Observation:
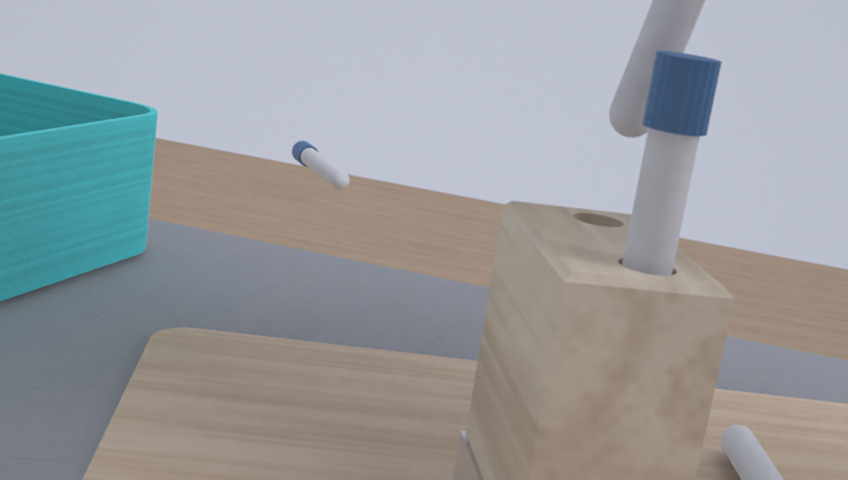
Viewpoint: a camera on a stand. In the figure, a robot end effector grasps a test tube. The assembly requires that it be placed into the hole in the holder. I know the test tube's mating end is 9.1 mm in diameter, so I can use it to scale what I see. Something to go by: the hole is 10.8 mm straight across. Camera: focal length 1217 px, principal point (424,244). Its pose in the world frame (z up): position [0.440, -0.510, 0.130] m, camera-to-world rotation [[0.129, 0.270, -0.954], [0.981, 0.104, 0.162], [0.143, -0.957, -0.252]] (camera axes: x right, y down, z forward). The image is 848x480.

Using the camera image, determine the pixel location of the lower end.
(623,135)

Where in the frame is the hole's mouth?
(598,219)

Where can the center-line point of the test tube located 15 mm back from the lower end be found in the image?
(653,62)

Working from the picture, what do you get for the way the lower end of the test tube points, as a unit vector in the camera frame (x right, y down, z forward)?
[-0.32, 0.89, 0.32]

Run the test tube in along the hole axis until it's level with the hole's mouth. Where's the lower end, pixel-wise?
(605,234)

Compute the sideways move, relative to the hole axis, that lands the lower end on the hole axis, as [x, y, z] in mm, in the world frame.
[-12.8, 2.1, 0.0]

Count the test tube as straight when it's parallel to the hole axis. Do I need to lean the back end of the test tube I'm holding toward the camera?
No.

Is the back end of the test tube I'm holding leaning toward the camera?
Yes.

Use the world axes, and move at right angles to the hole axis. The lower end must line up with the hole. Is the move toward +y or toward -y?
+y

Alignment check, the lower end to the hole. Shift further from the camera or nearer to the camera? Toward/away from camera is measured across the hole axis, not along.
Further

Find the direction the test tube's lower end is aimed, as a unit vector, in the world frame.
[-0.10, -0.17, -0.98]

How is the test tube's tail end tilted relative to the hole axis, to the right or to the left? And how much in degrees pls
11.3° right

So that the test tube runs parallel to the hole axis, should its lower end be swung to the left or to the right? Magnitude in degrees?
11.3° right

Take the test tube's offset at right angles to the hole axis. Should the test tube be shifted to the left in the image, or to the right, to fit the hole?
It should be shifted to the left.

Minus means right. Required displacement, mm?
2.0 mm

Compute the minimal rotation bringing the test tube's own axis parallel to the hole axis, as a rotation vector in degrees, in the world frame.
[10, -6, 0]
